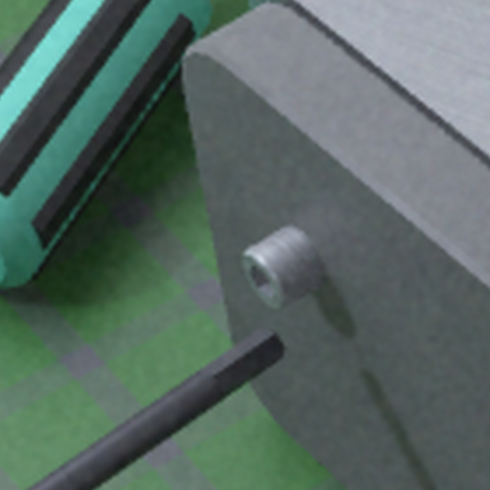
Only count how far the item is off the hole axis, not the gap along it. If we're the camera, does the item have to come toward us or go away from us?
toward us
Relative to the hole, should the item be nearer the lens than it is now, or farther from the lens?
Nearer
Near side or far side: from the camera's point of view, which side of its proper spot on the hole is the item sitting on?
Far side
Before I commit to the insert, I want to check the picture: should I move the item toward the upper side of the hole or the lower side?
Move it toward the upper side in the picture.
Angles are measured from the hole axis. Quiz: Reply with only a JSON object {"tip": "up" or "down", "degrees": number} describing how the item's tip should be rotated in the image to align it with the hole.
{"tip": "down", "degrees": 2}
